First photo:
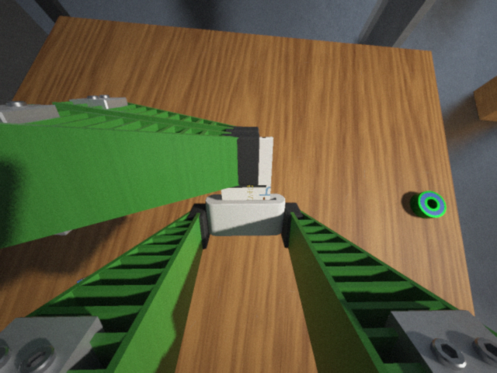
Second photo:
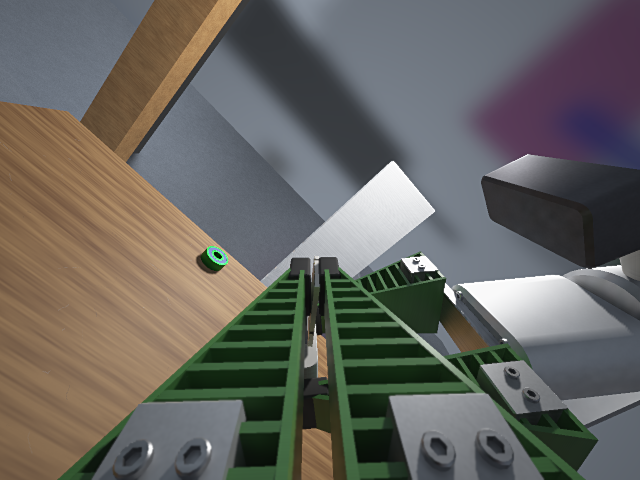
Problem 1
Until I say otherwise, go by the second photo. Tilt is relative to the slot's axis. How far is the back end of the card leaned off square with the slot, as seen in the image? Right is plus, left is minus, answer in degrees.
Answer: 5.9°

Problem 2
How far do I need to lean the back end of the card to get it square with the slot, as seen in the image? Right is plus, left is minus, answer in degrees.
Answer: -5.9°

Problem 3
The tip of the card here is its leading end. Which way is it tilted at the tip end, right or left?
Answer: left

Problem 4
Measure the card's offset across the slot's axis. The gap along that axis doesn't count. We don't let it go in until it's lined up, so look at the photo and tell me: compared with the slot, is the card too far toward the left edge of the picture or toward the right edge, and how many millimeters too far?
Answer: Toward the right edge, 2.7 mm

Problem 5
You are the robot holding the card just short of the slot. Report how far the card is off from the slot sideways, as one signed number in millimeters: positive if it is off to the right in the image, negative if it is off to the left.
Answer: +2.7 mm

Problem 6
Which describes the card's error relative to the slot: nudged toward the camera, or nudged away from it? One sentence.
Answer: It's nudged toward the camera.

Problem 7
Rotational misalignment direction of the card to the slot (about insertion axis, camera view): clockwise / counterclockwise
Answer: clockwise

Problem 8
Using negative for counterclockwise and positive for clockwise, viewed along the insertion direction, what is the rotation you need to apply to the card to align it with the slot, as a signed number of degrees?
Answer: -2.2°
